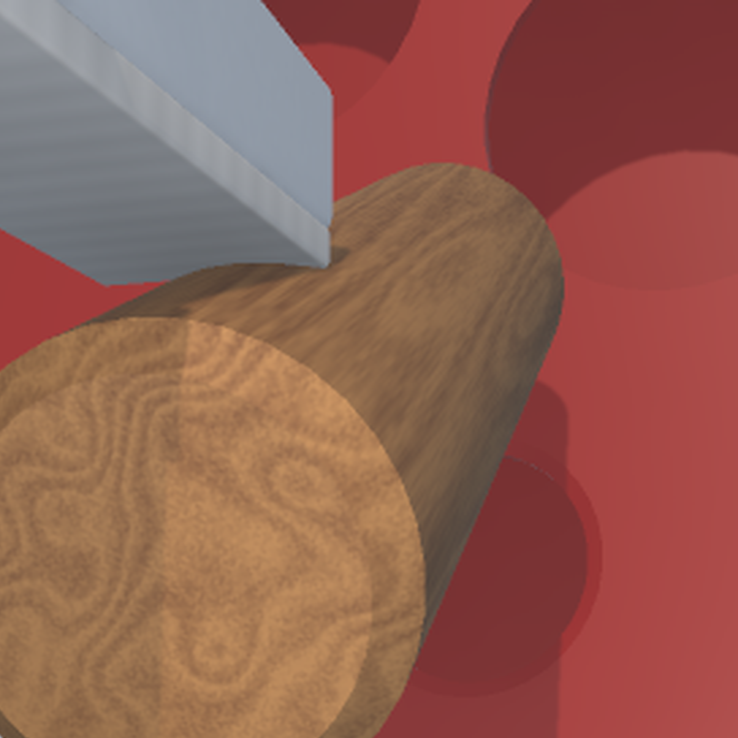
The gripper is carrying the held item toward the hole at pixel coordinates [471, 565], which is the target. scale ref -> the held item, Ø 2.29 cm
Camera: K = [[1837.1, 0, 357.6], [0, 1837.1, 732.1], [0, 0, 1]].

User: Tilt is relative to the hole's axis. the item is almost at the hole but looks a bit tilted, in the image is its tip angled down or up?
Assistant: its tip is angled up.
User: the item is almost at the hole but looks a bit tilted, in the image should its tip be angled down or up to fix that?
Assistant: its tip should be angled down.
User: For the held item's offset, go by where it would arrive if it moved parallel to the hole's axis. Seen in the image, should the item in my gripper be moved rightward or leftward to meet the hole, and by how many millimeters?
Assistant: Leftward, 2.1 mm
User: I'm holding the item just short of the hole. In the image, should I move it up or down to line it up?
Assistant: down
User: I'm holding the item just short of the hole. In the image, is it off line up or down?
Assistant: up
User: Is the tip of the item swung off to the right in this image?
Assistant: No.
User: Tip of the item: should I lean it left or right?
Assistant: Right.
